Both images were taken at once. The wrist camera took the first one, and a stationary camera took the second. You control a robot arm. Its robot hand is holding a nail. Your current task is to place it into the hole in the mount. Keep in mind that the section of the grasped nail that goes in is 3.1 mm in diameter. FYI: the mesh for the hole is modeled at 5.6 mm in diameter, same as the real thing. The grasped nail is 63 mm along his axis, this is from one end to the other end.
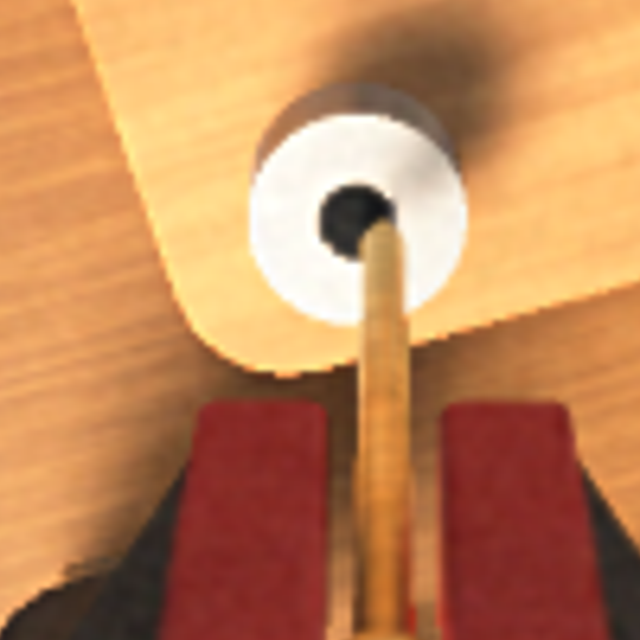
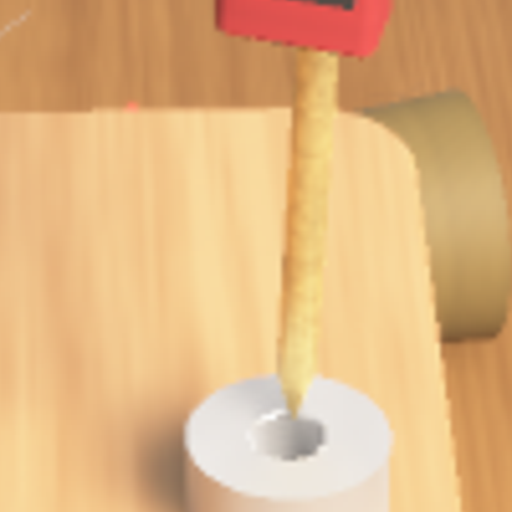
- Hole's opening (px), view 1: (357, 221)
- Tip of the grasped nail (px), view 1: (383, 222)
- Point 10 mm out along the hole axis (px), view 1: (360, 269)
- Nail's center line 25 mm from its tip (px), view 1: (383, 369)
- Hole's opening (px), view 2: (288, 435)
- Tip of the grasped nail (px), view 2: (293, 416)
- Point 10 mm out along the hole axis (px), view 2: (290, 328)
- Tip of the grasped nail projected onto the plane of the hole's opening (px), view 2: (293, 420)
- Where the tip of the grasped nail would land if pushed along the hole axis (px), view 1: (383, 220)
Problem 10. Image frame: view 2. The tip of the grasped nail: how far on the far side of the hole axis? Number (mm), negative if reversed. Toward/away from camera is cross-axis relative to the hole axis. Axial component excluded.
2
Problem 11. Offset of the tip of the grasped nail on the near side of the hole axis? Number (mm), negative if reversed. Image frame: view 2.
-2
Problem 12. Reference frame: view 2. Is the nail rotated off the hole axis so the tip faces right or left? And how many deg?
2° left
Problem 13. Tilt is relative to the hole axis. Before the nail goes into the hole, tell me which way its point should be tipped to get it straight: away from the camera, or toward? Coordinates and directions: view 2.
Toward
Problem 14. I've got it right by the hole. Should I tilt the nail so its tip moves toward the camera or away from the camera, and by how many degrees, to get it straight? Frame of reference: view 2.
Tip toward the camera, 2°
